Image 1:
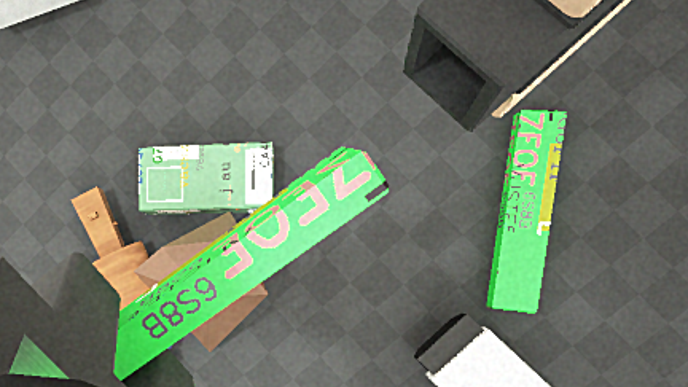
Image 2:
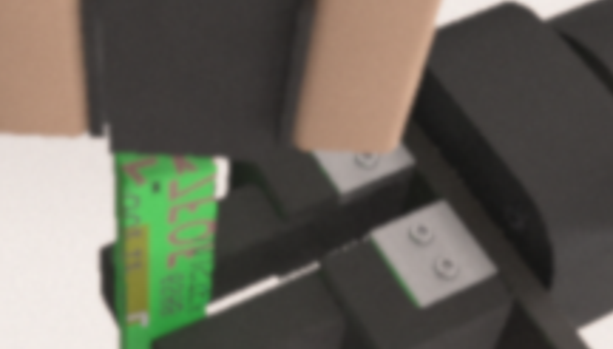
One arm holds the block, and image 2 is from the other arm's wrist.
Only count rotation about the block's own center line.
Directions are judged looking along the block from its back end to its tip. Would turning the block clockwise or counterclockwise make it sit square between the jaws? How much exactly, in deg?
clockwise, 9 deg

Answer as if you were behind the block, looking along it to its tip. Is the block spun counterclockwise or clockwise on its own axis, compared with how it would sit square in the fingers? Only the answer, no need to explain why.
counterclockwise

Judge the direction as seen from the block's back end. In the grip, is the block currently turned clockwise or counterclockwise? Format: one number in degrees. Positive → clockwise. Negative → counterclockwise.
-9

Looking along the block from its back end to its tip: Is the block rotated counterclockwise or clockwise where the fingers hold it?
counterclockwise
